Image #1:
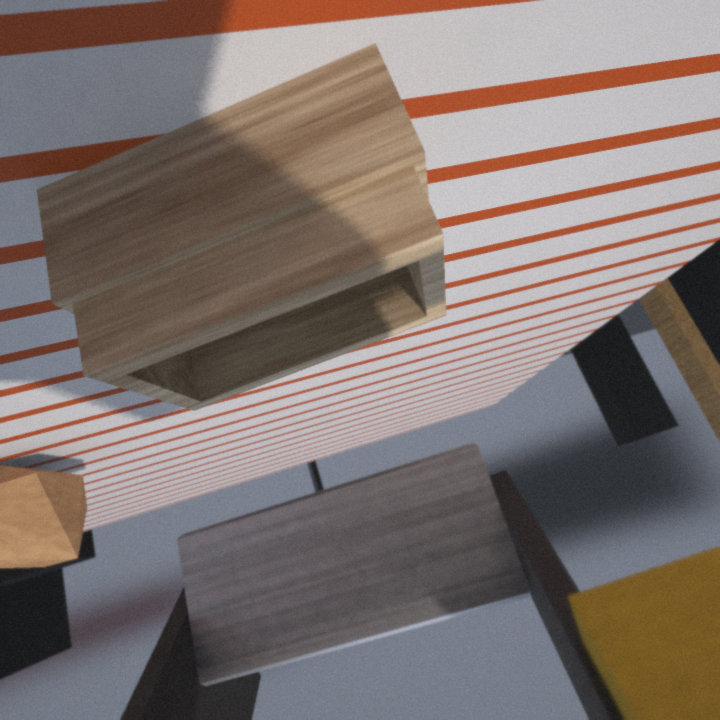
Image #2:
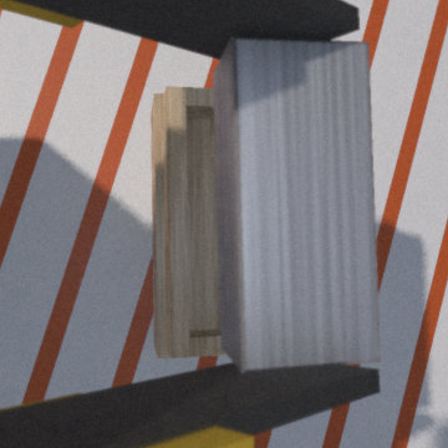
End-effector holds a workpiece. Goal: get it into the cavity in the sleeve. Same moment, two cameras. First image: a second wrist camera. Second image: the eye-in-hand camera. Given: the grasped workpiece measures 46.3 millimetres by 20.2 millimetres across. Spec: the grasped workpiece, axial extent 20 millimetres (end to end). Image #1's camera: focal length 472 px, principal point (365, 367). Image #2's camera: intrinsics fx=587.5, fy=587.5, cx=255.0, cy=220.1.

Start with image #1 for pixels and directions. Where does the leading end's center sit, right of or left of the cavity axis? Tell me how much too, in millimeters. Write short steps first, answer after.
Leading end at (338, 490), cavity at (293, 342)
Gap along the axis ≈ 27.3 mm
Pushed straight in, it lands at (293, 342)
Its miss has a component of 0.6 px right
Scale that way ≈ 5.57 px/mm
Offset = 0.6 / 5.57 = 0.1 mm
Answer: right, 0.1 mm

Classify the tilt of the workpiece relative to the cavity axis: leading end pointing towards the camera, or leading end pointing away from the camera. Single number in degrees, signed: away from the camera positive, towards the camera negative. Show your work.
If it were straight, the workpiece would be seen about 86° from end-on
It's seen about 86° from end-on
Its tail end leans 86 - 86 = 0°
Answer: 0

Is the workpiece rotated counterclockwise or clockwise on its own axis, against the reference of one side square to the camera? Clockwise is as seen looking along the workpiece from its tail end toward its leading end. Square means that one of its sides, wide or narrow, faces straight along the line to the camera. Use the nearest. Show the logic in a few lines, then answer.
Across its leading end, its midline runs from (213, 529) to (470, 448)
Square to the camera, that would run from (200, 530) to (466, 452)
So it's rolled about 14° counterclockwise
Answer: counterclockwise

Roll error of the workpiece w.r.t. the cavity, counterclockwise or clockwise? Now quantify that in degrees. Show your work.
Across its leading end, its midline runs from (213, 529) to (470, 448)
Matched to the cavity, that would run from (212, 529) to (470, 448)
So it's rolled about 1° counterclockwise
Answer: counterclockwise, 1°

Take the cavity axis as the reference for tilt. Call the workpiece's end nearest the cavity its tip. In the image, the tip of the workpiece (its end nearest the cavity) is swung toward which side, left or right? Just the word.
right

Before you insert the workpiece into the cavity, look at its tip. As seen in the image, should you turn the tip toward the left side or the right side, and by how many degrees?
The left side, 2 degrees
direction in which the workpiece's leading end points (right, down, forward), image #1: [-0.28, -0.91, 0.30]
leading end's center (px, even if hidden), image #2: (273, 209)
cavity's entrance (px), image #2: (242, 219)
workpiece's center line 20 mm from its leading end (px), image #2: (307, 202)
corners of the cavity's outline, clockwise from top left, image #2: (185, 105), (291, 108), (298, 331), (189, 337)
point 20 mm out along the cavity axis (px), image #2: (262, 212)
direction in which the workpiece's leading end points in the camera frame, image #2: [-0.21, 0.03, 0.98]
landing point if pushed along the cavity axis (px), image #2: (244, 219)

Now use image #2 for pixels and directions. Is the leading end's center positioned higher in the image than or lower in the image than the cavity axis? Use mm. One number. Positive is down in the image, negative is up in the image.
0.0
